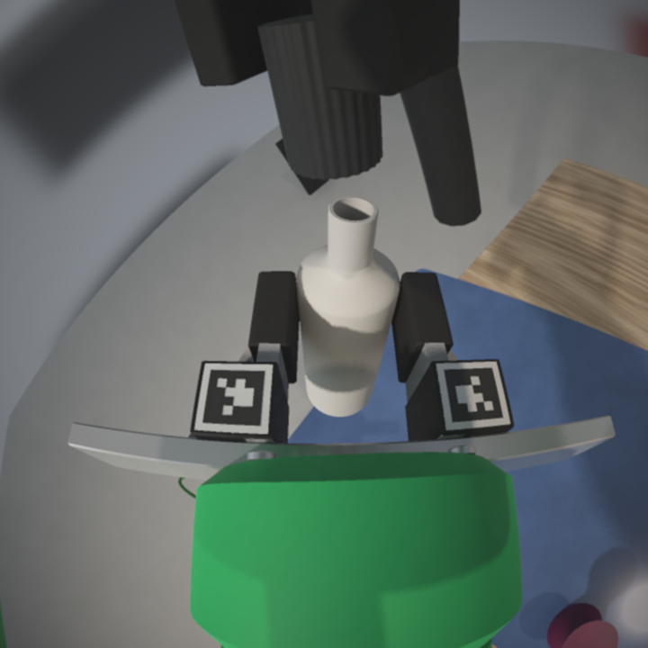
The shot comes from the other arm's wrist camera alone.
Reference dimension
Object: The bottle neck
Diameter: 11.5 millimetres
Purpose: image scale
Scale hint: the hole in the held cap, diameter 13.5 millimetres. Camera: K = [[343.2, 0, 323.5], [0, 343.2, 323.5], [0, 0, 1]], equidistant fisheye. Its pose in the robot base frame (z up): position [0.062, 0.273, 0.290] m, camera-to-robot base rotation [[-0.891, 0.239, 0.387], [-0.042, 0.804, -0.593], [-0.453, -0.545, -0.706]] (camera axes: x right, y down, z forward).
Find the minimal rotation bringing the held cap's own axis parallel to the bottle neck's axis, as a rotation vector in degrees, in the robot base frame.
[2, -7, 1]

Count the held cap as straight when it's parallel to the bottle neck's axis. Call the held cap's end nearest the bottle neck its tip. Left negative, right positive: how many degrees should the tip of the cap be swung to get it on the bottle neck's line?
-7°

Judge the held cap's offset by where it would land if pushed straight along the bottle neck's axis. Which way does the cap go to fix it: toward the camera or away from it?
Away from the camera, 7 mm.

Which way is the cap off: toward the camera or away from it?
Toward the camera, 7 mm.

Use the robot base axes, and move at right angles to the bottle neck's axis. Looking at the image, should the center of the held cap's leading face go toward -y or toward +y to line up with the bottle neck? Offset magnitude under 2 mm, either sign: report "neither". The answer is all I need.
-y

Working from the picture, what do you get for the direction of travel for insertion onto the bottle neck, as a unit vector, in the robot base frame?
[0.45, 0.00, -0.89]

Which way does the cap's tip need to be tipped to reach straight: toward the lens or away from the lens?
Toward the lens, by 2°.

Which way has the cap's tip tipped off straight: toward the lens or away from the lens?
Away from the lens, by 2°.

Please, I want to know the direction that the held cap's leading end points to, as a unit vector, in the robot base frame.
[0.34, -0.04, -0.94]

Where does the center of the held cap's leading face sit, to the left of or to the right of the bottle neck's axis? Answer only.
Left

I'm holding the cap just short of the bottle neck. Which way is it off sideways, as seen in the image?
Left.
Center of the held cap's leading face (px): (335, 155)
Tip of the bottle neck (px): (353, 208)
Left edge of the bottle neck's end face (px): (328, 207)
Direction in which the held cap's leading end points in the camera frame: [0.13, 0.56, 0.82]
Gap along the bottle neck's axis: 17 mm
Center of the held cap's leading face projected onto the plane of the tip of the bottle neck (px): (333, 226)
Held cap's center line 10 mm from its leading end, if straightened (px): (336, 105)
